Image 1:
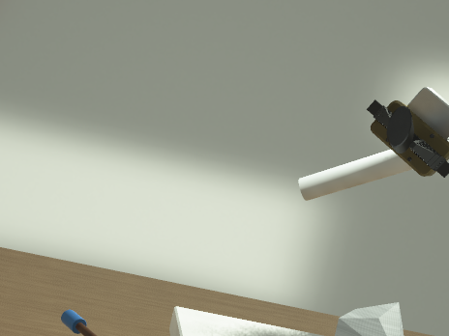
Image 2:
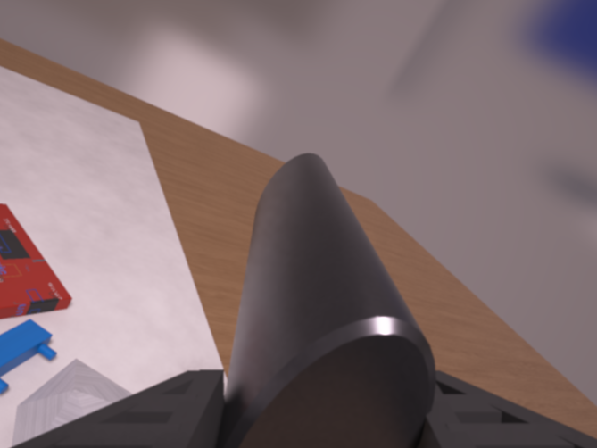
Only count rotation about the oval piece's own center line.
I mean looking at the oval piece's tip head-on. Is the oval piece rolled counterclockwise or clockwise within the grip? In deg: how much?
counterclockwise, 30.6°

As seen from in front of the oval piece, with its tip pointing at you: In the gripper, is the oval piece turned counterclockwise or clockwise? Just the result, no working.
counterclockwise

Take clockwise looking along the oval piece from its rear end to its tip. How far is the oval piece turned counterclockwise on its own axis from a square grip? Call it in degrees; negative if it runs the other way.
-30.6
